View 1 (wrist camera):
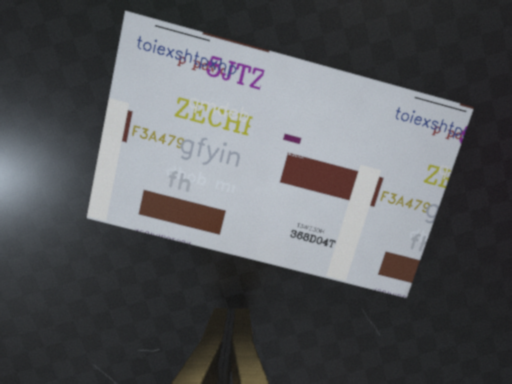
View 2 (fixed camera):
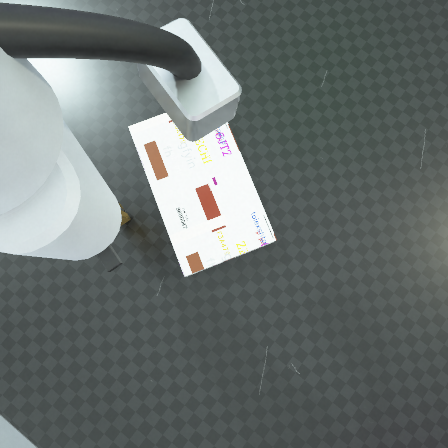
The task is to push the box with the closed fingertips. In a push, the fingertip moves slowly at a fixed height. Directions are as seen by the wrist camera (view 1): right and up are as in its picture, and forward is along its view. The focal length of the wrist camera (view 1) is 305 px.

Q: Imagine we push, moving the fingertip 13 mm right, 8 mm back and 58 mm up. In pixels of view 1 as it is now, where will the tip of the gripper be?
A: (258, 199)

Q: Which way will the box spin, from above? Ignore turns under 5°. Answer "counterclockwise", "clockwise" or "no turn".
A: no turn

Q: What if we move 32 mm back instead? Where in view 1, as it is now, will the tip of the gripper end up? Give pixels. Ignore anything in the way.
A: (224, 358)

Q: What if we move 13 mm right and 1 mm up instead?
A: (258, 320)
